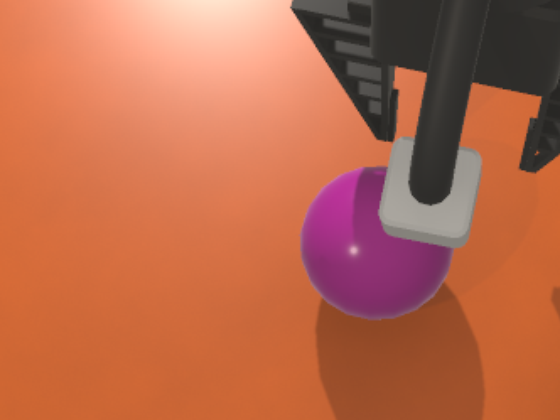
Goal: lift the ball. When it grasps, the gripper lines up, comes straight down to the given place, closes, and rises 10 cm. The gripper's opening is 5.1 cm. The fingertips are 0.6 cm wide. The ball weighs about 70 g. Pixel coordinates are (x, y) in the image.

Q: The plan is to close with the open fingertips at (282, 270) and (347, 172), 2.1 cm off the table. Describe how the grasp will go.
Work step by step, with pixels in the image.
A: Way in: clear.
The fingers overlap it by 2.5 cm from their tips.
They meet a corner or a slope.
That's too steep for friction to hold.
Answer: It slips out as the fingers close.
